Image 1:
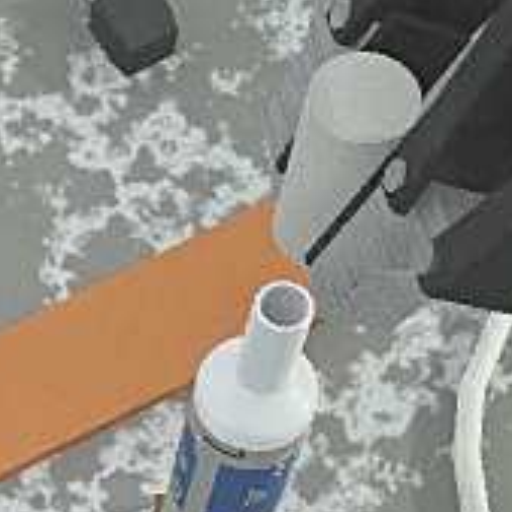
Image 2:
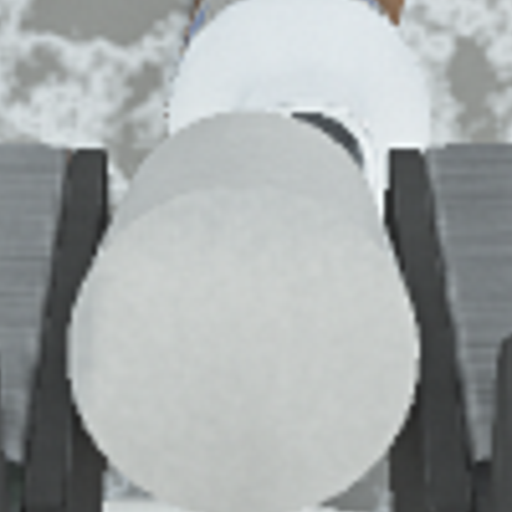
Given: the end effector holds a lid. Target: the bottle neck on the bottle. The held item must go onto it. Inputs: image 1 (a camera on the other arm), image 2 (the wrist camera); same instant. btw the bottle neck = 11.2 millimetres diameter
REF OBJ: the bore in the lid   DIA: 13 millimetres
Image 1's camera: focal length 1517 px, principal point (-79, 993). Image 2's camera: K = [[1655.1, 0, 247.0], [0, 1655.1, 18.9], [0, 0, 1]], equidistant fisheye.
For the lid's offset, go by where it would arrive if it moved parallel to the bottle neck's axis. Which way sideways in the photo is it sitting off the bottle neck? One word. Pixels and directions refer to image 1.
right
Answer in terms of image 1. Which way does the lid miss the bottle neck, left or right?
right
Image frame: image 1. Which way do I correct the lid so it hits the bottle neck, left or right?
left
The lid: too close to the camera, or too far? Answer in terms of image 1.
Too close
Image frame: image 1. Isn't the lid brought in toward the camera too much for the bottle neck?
Yes
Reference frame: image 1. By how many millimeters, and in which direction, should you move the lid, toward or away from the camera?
3.9 mm away from the camera
